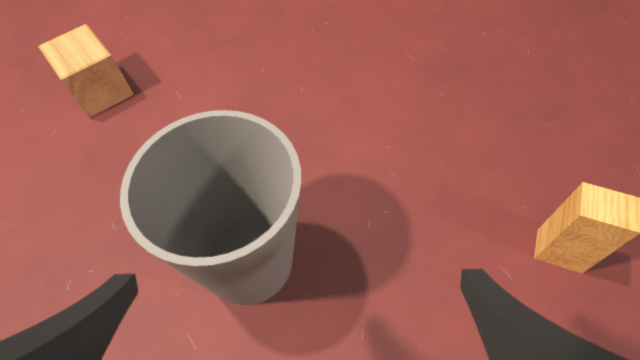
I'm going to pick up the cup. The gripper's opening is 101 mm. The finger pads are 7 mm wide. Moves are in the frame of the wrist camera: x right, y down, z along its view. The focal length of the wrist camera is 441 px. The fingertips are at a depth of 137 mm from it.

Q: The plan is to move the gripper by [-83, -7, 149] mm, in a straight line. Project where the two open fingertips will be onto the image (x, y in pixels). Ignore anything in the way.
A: [104, 218] and [258, 216]

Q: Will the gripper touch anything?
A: Yes.

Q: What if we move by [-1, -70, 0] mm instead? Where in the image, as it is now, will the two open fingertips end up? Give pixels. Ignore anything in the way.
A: [132, 57] and [456, 50]

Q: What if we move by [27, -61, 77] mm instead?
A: [257, 120] and [465, 116]
